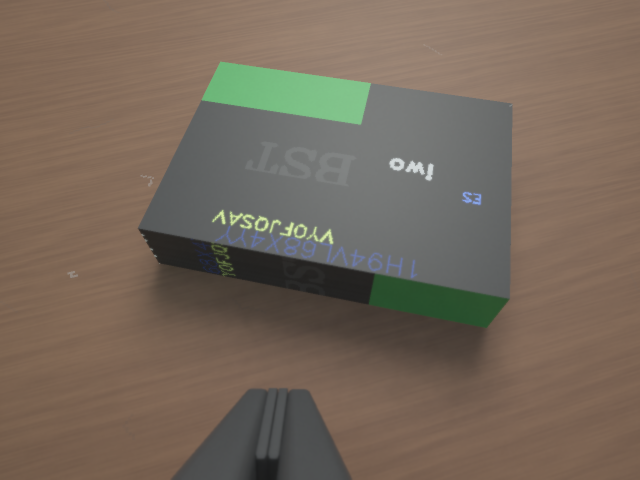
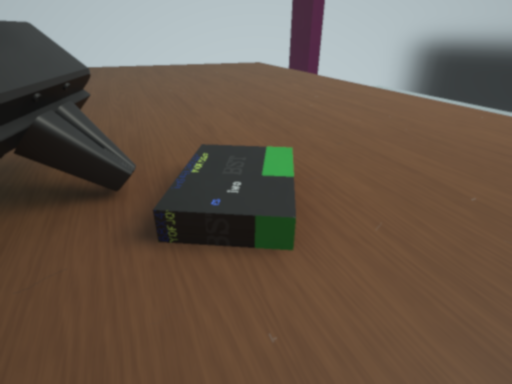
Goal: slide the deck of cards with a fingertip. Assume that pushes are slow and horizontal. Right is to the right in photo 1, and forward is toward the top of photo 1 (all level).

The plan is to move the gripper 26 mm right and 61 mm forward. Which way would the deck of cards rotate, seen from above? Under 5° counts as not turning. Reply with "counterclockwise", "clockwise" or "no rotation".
counterclockwise

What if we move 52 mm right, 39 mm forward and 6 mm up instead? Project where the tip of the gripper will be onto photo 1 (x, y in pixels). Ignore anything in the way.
[485, 255]

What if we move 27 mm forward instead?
[283, 308]
